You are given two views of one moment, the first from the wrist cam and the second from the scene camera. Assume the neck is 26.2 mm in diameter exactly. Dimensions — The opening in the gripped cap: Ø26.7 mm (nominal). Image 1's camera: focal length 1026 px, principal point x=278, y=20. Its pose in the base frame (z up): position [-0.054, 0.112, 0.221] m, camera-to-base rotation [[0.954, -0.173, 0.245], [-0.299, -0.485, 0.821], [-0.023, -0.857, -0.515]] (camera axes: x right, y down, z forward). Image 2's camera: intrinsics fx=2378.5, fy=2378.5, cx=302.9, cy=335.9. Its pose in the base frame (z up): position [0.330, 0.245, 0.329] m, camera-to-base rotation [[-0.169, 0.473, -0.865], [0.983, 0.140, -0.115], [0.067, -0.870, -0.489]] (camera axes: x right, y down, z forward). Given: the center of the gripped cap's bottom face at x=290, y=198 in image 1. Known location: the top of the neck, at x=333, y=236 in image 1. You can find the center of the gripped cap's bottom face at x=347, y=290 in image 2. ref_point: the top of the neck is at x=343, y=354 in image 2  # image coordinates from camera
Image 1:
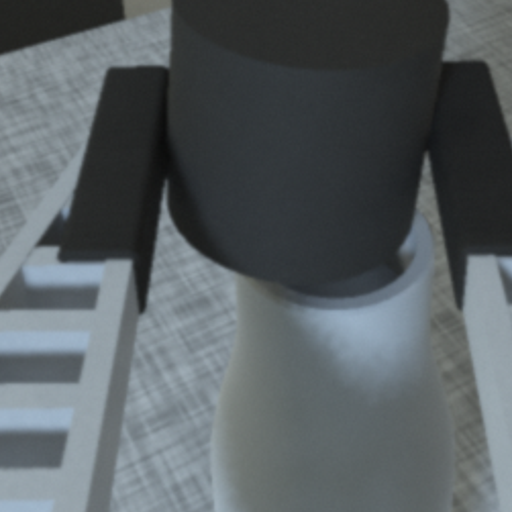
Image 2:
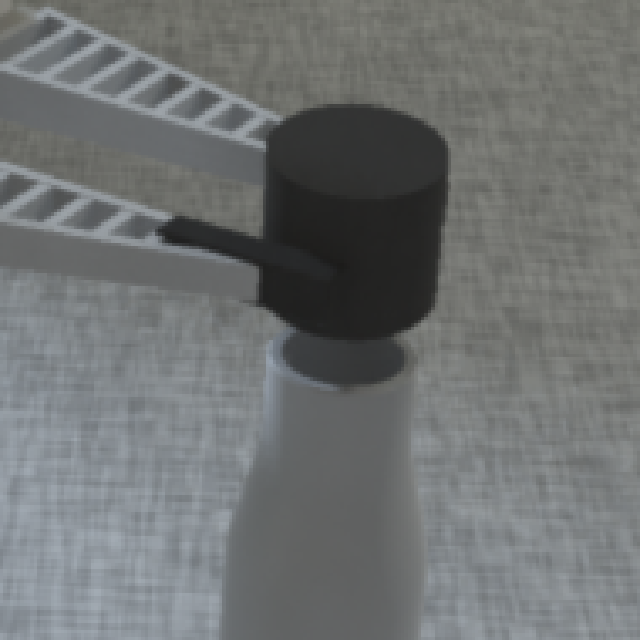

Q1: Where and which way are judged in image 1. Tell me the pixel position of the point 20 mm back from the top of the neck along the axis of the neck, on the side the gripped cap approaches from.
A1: x=334, y=110
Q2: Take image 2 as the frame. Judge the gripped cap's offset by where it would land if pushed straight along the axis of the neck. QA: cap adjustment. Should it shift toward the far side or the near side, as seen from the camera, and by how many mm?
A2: Near side, 6.1 mm
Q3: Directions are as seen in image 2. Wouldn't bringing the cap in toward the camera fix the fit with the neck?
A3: Yes
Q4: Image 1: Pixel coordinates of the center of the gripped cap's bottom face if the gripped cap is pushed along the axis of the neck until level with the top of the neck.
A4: x=291, y=252
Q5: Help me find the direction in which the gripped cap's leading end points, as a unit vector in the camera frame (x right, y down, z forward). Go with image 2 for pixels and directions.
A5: [-0.05, 0.82, 0.58]
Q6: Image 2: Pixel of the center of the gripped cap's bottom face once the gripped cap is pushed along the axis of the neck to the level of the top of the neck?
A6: x=343, y=336
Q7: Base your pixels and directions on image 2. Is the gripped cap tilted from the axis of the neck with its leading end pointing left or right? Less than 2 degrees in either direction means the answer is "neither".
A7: neither
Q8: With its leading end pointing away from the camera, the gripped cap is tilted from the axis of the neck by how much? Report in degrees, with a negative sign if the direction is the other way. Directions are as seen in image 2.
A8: 6
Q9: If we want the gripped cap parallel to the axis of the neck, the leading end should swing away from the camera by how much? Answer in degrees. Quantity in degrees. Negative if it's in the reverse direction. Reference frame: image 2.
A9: -6
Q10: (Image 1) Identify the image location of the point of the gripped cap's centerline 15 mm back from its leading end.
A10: x=300, y=95
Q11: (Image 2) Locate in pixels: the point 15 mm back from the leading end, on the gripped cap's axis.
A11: x=353, y=216
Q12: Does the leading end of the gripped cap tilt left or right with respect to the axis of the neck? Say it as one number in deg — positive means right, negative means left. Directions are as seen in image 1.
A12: -6
